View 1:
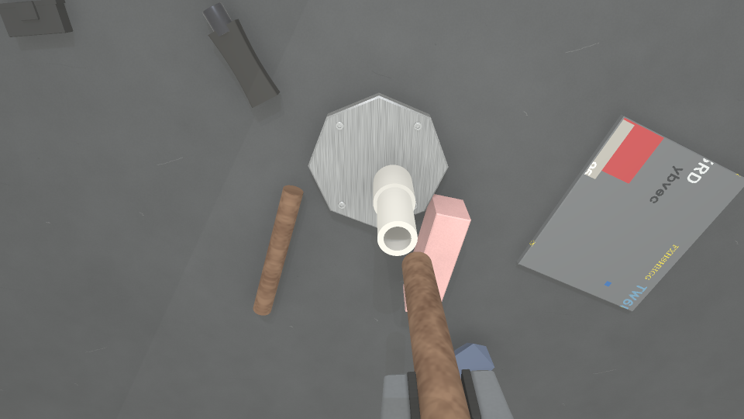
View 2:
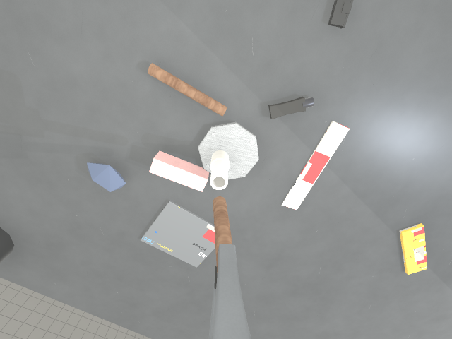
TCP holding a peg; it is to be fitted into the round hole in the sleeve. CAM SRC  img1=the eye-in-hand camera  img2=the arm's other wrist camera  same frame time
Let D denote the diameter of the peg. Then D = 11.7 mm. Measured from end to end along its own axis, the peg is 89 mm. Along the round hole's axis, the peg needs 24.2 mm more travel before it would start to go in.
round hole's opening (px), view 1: [397, 238]
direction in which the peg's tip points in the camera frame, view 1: [0.00, -0.37, 0.93]
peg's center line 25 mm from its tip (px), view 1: [423, 300]
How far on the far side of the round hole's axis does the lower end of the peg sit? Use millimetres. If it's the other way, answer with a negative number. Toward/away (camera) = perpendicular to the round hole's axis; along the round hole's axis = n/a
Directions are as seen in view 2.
6.7
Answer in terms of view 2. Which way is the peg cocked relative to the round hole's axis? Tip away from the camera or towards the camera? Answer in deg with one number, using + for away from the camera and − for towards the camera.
-1
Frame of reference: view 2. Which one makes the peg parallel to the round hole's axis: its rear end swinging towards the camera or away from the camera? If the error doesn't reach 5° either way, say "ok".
ok
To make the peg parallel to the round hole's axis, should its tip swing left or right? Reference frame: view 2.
right
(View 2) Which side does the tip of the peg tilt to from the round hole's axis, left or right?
left
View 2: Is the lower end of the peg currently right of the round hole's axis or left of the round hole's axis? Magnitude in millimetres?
1.2 mm right
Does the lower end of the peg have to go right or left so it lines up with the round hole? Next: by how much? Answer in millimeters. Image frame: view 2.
1.2 mm left
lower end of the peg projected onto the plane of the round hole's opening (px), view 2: [220, 188]
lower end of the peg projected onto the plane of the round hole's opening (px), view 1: [412, 234]
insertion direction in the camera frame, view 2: [-0.03, -0.43, 0.90]
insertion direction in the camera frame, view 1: [0.01, -0.45, 0.90]
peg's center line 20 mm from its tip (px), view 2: [220, 216]
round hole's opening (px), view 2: [219, 182]
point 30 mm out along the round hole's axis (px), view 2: [218, 199]
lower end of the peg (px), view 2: [219, 201]
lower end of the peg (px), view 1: [416, 265]
